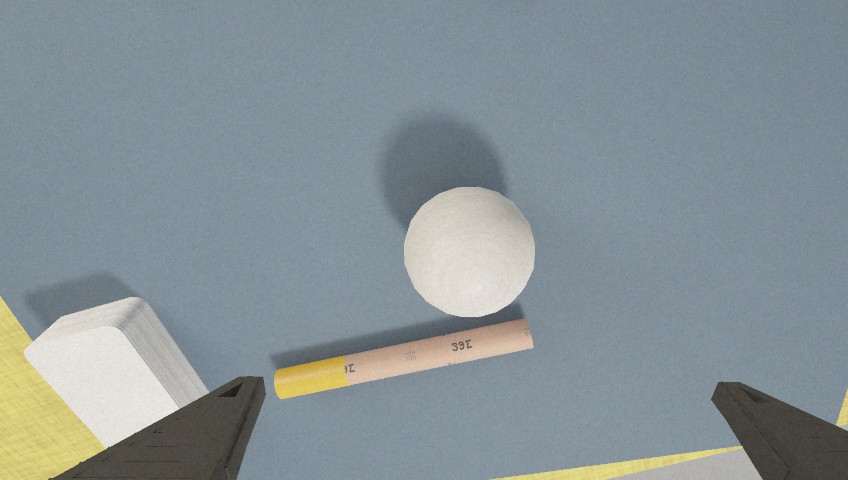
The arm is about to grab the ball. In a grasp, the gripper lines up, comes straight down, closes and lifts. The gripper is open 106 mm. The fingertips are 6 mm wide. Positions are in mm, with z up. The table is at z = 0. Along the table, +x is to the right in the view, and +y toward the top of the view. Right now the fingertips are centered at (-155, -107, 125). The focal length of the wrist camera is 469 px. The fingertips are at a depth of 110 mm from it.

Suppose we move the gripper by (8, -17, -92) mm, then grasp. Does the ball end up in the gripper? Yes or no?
Yes
